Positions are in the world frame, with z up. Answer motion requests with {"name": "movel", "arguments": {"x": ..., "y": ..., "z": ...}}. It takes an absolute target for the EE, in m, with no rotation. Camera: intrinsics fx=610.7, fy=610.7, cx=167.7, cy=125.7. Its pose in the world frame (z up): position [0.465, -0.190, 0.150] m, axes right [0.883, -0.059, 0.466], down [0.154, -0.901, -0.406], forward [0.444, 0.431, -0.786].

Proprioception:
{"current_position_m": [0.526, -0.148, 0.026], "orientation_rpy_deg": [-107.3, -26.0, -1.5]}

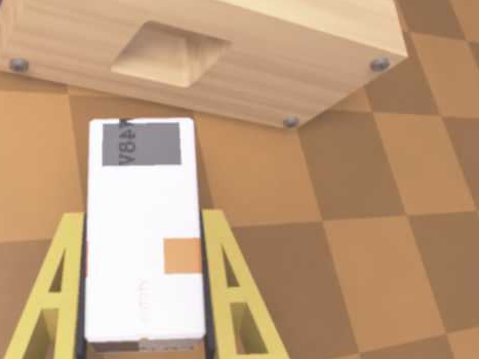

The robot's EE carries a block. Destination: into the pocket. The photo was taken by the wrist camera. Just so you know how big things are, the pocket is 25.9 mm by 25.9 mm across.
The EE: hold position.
{"name": "movel", "arguments": {"x": 0.526, "y": -0.148, "z": 0.026}}

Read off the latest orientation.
[-107.3, -26.0, -1.5]
